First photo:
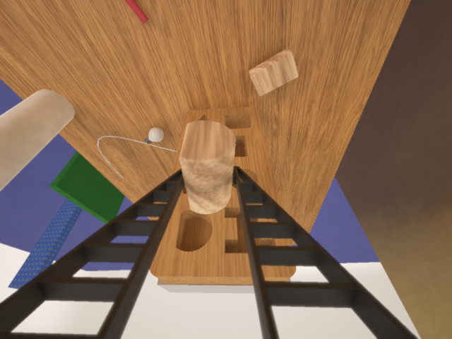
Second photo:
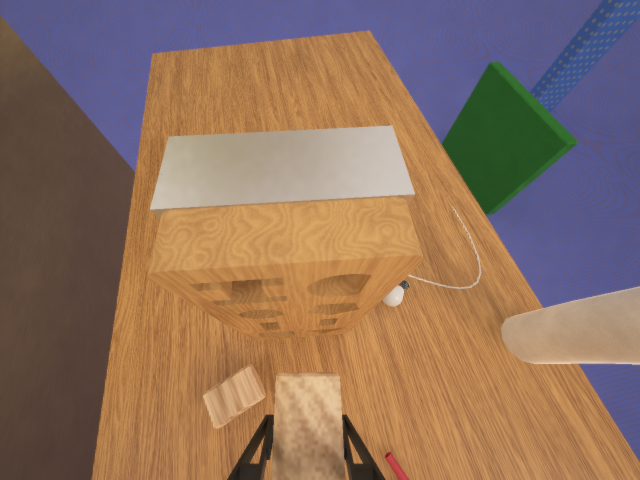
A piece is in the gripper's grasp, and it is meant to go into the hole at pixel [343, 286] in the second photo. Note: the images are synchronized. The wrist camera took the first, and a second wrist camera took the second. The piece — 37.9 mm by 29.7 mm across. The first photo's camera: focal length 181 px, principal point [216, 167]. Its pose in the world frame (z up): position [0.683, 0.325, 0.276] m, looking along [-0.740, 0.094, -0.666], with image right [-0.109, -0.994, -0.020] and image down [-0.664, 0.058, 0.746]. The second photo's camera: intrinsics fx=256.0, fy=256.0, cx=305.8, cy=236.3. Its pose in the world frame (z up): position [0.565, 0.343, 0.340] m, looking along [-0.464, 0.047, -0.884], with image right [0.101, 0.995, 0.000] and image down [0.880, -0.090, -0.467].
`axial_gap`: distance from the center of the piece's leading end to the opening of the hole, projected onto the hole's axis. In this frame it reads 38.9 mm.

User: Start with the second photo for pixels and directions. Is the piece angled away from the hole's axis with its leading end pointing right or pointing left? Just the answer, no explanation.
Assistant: right

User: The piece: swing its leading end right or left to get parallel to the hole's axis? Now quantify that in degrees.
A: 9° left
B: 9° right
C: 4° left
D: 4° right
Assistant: C

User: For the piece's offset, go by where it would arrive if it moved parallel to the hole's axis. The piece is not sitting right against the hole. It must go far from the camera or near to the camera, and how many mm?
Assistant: Near to the camera, by 10 mm.
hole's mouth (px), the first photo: [191, 228]
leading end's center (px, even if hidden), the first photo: [206, 192]
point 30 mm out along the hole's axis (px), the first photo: [184, 212]
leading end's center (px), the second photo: [314, 372]
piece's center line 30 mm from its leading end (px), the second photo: [315, 449]
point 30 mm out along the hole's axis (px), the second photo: [351, 348]
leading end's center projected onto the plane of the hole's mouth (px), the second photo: [308, 295]
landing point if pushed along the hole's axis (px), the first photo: [211, 216]
